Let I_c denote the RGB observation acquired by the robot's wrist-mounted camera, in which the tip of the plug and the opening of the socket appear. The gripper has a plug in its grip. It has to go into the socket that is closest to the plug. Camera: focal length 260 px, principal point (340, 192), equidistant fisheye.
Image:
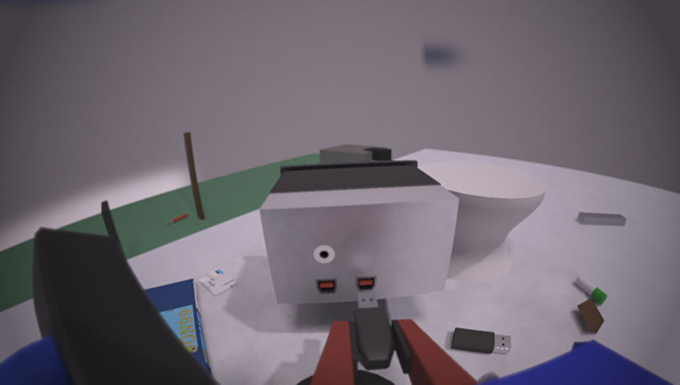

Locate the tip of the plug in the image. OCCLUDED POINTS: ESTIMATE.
(365, 297)

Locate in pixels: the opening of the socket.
(366, 284)

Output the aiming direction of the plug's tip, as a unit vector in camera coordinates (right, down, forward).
[-0.04, -0.31, 0.95]

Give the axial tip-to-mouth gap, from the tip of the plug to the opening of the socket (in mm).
10.7 mm

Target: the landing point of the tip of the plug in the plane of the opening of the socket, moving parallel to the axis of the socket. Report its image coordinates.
(362, 283)

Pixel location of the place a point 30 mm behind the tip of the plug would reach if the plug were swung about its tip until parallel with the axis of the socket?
(374, 347)

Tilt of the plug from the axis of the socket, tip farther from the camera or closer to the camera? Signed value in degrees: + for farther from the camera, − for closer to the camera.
0

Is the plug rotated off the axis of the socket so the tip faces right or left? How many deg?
0 degrees
